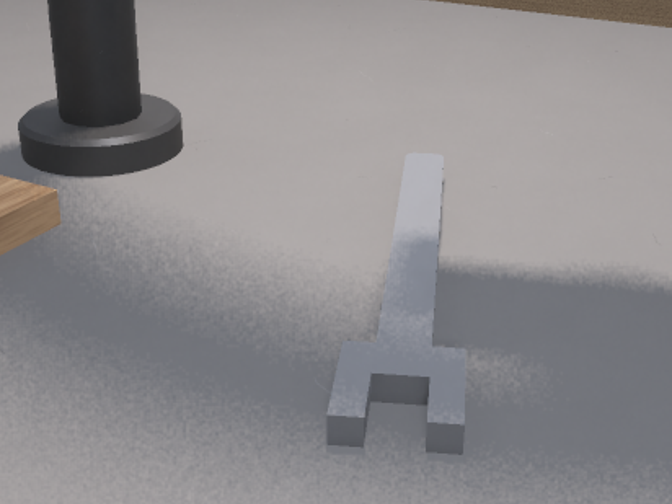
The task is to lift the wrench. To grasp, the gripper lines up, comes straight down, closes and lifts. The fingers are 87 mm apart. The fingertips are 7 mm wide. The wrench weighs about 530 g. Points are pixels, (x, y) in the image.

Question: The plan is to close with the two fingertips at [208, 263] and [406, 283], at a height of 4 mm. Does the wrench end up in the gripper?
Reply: No
